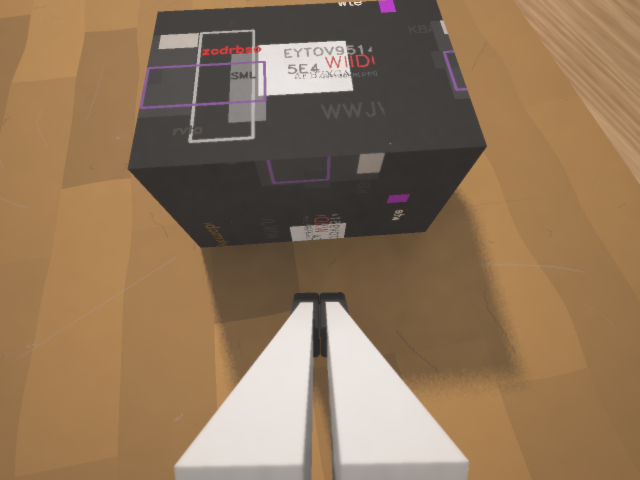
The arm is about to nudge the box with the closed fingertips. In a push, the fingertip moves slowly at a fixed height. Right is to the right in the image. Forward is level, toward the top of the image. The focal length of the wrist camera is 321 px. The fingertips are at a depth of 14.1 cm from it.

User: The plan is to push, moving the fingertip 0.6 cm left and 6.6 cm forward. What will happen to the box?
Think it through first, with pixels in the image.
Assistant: The push goes from [319, 305] to [308, 178].
In the image, it goes mostly up.
The center of mass is at [307, 134]. Projected to the push's height, it's at [307, 152].
The push's line passes through the center of mass.
Pushing up, through the center of mass, slides it with almost no turn.
Answer: It slides along with almost no turn.
